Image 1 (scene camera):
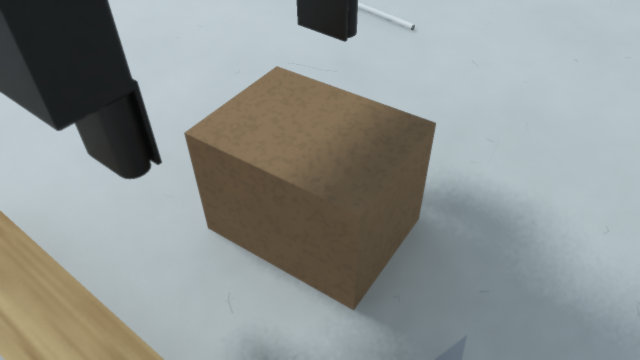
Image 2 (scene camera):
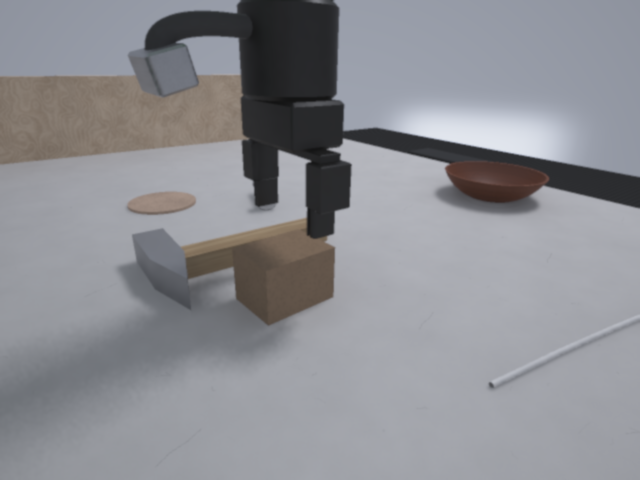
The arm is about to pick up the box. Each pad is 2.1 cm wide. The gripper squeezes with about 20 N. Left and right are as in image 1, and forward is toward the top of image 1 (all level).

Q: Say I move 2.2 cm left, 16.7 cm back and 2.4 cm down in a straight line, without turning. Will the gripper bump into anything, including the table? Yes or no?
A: No
